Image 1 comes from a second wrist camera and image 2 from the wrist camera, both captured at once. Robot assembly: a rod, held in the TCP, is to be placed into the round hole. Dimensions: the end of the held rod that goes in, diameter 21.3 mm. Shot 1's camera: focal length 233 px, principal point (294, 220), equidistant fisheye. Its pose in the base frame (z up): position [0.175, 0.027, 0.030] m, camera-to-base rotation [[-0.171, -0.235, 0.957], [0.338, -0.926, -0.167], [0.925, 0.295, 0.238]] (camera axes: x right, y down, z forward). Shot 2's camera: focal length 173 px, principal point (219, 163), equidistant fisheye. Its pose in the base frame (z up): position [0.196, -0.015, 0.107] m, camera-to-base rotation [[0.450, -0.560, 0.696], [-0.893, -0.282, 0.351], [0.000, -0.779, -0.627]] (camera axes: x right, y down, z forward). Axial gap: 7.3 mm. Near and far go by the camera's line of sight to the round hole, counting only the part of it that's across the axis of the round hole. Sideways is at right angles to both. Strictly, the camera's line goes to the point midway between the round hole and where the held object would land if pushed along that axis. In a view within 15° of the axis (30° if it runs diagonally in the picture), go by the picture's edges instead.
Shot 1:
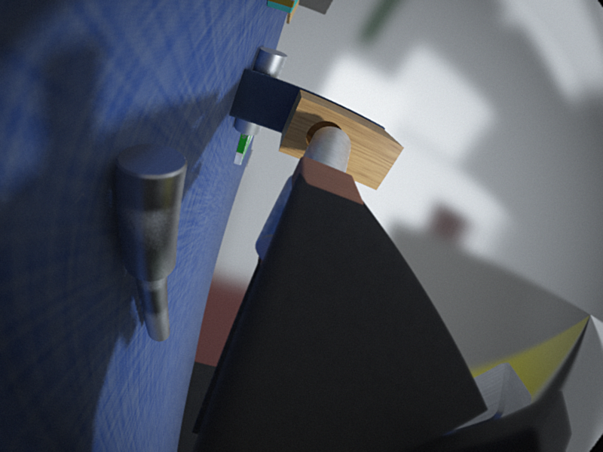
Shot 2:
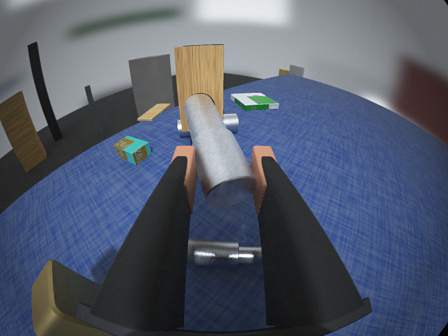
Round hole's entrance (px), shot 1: (325, 139)
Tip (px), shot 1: (331, 144)
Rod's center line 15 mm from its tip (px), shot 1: (326, 159)
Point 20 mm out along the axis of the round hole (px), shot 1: (329, 152)
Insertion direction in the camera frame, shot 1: [0.00, -0.63, 0.78]
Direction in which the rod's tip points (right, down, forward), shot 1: [0.29, -0.73, 0.62]
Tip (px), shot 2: (198, 106)
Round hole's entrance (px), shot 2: (200, 106)
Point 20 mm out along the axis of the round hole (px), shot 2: (197, 116)
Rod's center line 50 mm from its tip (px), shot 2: (218, 156)
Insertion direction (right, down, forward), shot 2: [0.00, -0.63, 0.78]
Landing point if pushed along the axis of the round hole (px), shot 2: (199, 103)
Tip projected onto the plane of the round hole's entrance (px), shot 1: (329, 139)
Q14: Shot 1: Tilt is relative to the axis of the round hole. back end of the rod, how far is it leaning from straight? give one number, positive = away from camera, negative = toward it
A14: +3°
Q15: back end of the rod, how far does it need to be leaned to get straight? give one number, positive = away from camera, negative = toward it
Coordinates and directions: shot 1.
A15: -3°
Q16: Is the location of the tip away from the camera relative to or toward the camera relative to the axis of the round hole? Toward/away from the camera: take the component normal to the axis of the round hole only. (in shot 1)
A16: Away
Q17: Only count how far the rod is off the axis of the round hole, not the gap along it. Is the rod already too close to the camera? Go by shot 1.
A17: No
